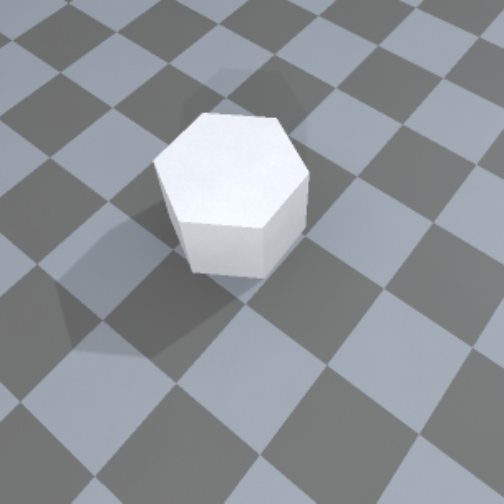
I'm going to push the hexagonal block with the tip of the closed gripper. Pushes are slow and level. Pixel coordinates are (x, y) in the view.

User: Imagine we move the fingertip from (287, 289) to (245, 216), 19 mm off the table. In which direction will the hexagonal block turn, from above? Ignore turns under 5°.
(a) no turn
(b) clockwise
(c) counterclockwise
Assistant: a
